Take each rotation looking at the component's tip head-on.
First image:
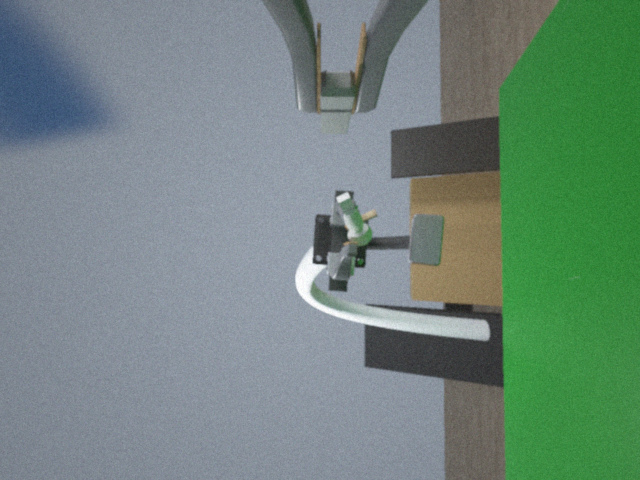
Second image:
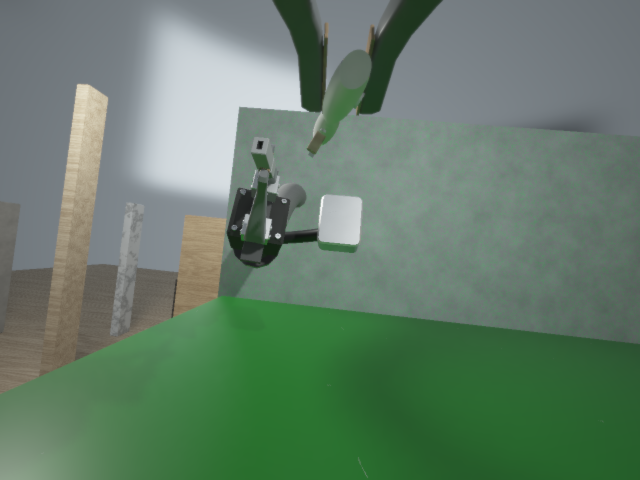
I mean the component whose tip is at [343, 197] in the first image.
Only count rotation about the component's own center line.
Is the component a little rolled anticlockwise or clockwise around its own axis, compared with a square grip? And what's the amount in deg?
28 deg anticlockwise

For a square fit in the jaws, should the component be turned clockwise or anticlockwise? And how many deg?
28 deg clockwise
